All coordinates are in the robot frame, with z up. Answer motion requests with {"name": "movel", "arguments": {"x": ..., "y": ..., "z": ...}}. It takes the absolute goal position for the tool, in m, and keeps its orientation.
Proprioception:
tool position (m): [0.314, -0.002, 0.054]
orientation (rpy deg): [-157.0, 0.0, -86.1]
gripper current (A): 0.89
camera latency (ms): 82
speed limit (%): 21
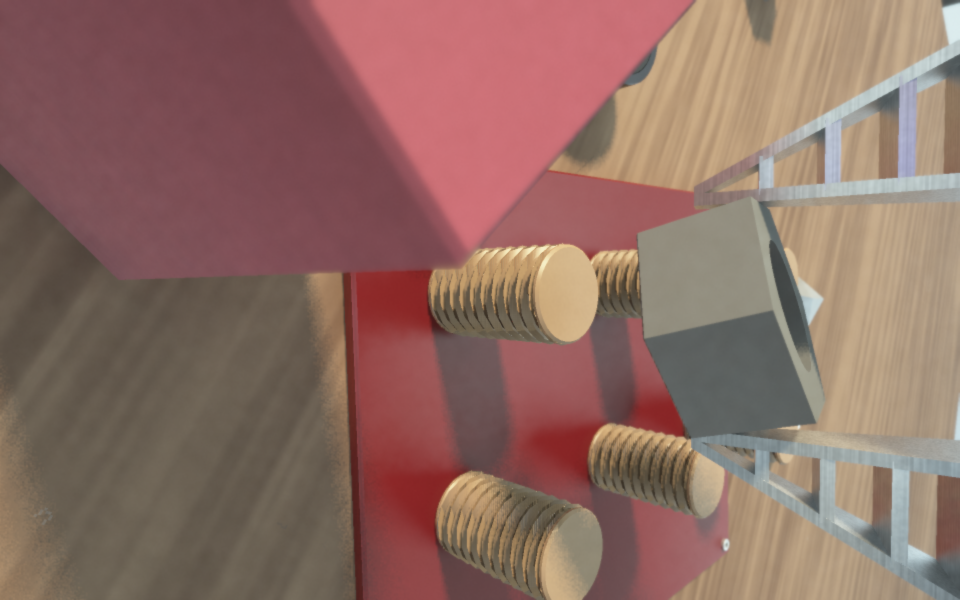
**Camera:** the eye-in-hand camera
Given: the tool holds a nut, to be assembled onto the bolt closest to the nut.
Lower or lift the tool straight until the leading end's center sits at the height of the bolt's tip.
{"name": "movel", "arguments": {"x": 0.314, "y": -0.002, "z": 0.032}}
